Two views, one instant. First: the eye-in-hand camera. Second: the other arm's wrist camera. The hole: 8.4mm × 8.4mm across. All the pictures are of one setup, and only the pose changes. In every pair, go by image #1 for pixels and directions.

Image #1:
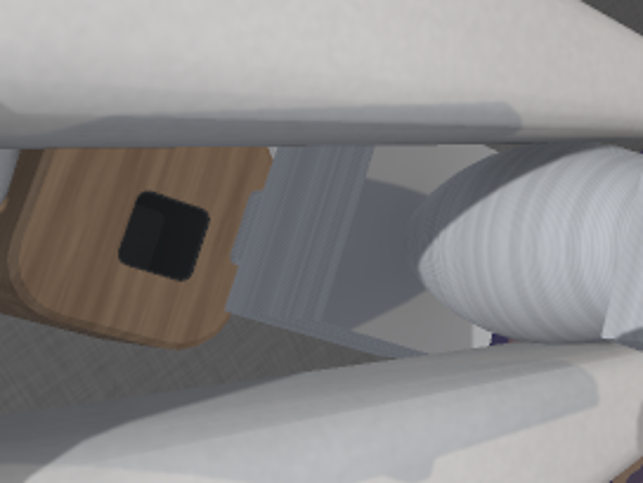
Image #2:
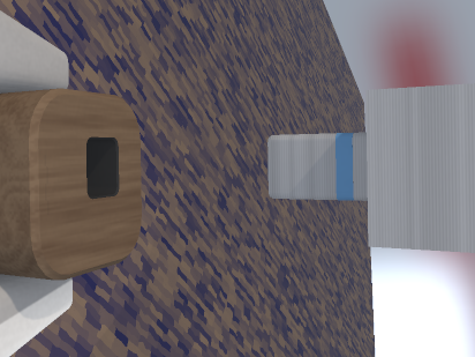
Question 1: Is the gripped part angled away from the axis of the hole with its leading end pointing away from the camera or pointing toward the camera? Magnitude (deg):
0.0°
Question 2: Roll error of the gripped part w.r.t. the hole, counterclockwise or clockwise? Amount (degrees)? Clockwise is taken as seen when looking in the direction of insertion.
0.0°
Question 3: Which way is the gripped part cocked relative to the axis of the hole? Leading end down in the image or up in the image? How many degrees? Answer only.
up, 0.1°
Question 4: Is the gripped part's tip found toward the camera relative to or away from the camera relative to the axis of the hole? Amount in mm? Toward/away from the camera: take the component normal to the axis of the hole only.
away, 0.1 mm
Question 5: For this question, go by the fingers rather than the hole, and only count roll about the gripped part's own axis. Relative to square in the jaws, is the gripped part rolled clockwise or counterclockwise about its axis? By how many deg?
clockwise, 21.1°

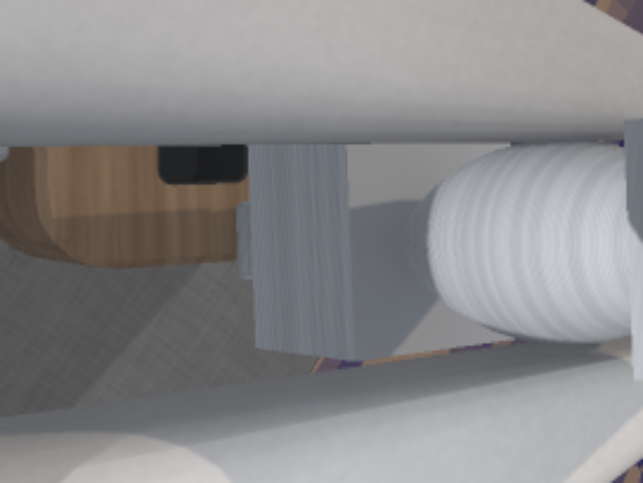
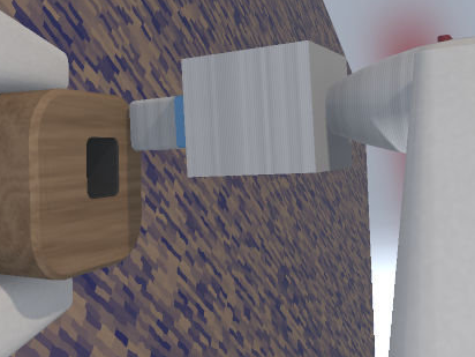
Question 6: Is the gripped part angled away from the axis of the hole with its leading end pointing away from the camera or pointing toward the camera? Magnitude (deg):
toward, 2.1°
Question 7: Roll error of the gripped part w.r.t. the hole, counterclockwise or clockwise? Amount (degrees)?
0.0°
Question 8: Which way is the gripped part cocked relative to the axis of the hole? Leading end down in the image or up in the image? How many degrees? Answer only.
down, 1.9°
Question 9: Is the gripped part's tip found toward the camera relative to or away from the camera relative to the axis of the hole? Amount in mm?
away, 6.9 mm
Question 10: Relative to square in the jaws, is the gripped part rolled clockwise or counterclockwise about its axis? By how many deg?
0.0°

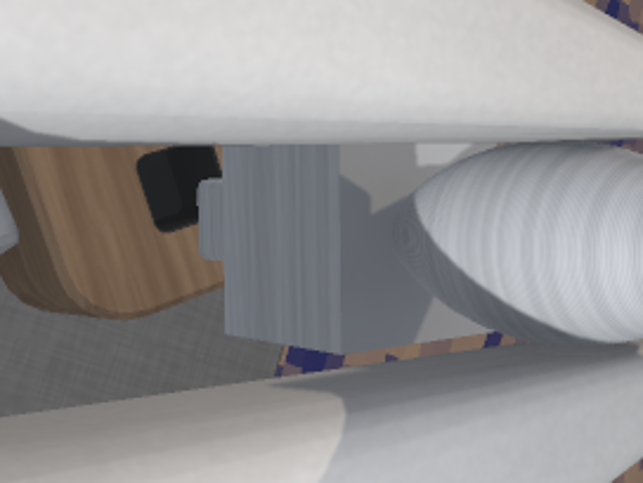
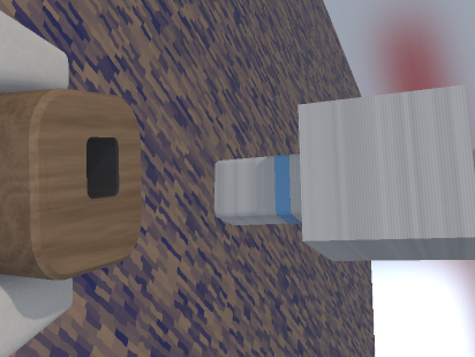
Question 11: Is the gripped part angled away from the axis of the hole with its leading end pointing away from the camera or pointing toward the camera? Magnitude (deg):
toward, 5.1°
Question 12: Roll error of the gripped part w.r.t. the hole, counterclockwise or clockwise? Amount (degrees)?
clockwise, 15.6°
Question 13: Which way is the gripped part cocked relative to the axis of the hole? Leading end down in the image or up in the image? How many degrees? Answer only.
up, 2.8°
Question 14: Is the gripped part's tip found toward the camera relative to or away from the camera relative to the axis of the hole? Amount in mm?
toward, 2.9 mm
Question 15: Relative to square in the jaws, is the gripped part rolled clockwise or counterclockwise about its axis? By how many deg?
counterclockwise, 0.1°

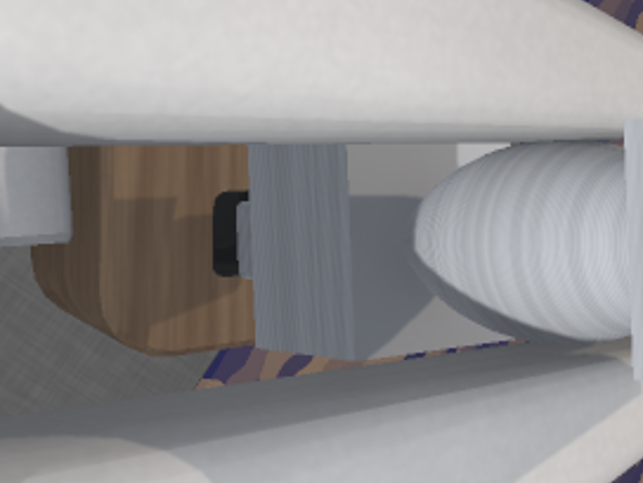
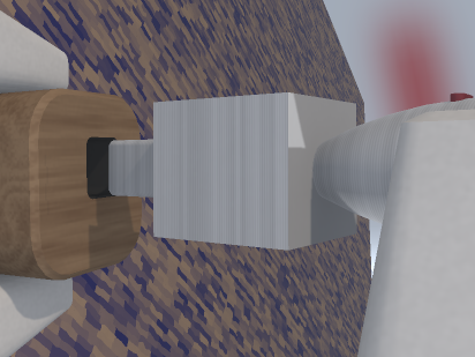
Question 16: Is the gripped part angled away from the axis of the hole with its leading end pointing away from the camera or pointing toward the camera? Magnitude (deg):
away, 4.1°
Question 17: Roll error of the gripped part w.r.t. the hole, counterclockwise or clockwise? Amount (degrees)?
clockwise, 1.0°
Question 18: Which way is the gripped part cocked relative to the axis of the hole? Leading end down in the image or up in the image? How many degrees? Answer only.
down, 8.8°
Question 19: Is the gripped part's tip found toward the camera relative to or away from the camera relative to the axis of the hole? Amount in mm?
0.0 mm
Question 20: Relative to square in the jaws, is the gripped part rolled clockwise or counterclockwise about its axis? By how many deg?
0.0°

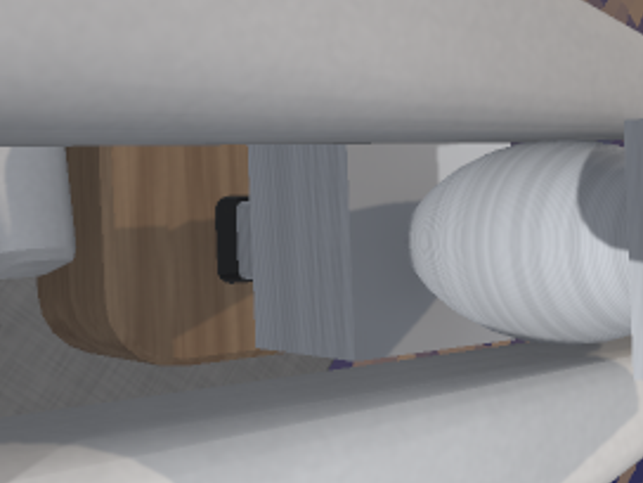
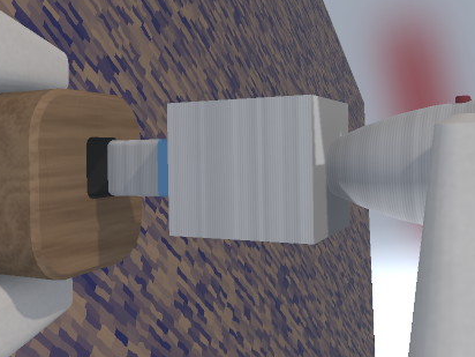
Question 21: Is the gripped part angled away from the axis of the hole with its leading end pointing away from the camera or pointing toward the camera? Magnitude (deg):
0.0°
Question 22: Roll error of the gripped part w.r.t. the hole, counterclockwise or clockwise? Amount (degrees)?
0.0°
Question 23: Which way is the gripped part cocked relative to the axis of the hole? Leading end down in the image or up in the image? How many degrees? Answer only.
0.0°
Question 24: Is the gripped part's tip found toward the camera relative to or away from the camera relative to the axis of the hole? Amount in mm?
0.0 mm
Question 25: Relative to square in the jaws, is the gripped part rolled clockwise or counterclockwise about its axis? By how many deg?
0.0°

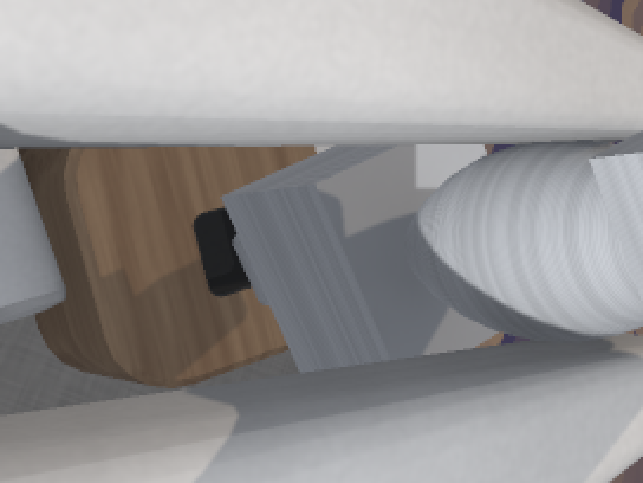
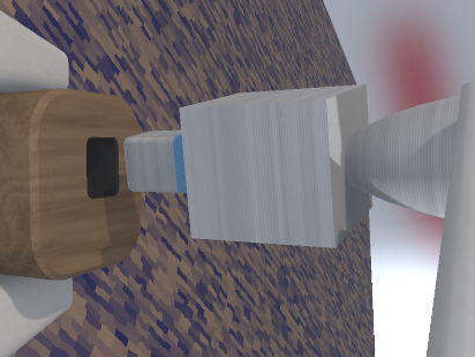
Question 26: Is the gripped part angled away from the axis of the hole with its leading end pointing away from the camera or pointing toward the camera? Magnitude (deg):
away, 0.8°
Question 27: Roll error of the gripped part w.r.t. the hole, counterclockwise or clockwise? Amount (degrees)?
counterclockwise, 9.2°
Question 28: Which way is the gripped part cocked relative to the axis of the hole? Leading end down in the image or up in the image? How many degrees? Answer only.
down, 2.3°
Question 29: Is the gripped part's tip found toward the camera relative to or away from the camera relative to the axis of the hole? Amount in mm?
away, 1.3 mm
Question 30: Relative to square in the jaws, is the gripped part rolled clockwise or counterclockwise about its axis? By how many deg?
counterclockwise, 21.4°
